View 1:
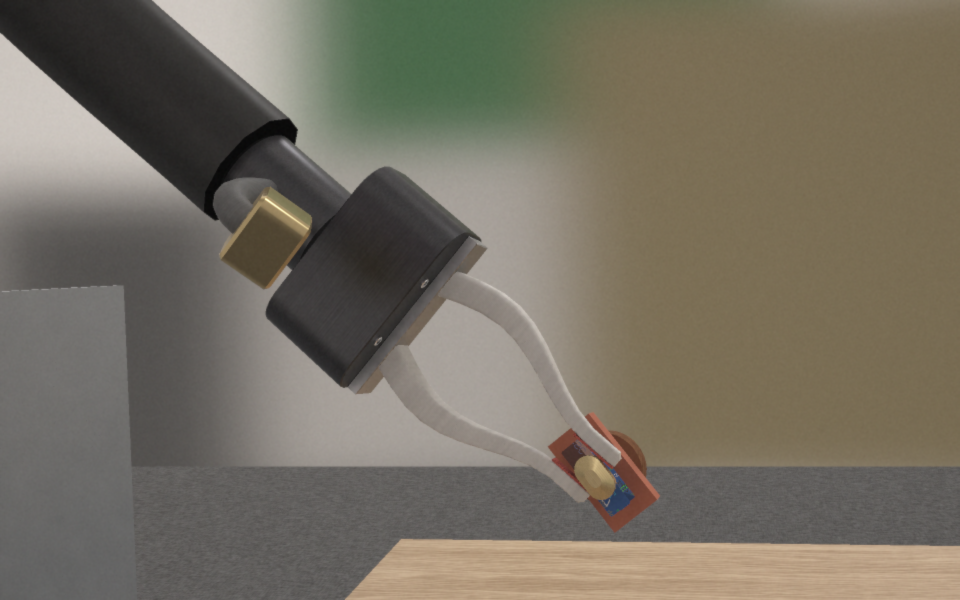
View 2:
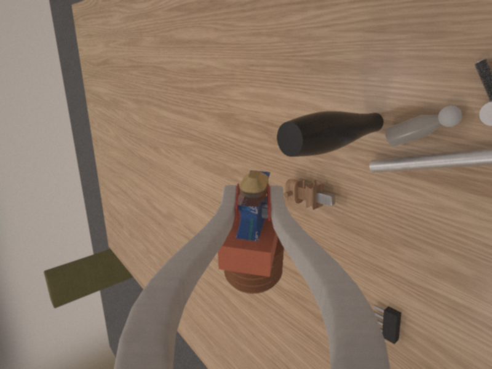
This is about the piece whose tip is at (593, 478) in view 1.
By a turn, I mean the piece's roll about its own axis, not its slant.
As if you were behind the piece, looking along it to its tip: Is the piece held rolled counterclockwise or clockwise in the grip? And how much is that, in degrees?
11° counterclockwise

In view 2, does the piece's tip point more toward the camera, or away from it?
Toward
